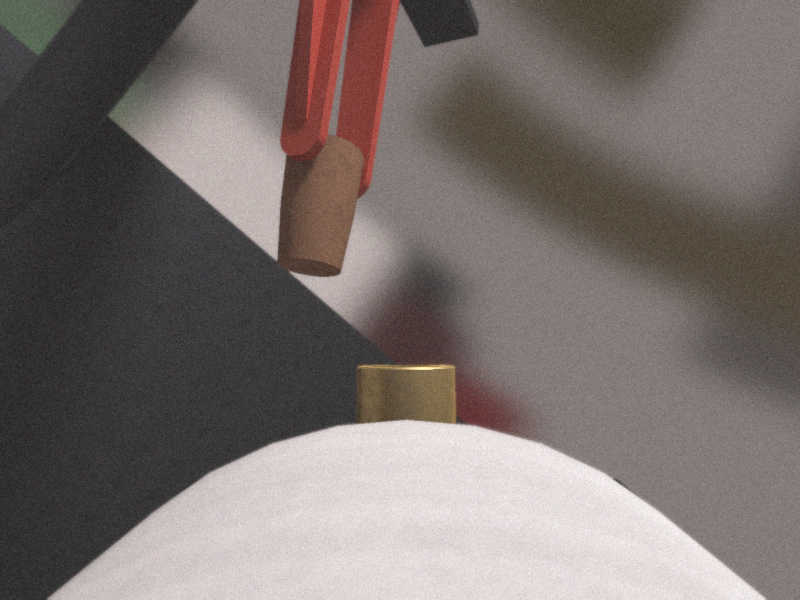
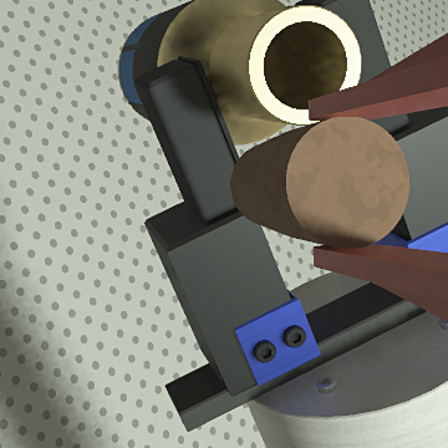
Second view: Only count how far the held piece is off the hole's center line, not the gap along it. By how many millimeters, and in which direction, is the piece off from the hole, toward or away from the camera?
11 mm toward the camera
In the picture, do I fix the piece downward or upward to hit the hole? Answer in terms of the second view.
Fix it upward in the picture.
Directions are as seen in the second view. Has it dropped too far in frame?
Yes
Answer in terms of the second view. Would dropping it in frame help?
No
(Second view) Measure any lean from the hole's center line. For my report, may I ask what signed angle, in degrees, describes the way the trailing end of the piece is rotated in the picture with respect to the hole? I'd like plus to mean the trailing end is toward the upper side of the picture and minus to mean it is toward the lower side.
+9°
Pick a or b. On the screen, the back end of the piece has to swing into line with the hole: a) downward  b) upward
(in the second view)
a
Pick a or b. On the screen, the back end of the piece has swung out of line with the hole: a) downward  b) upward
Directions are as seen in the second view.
b
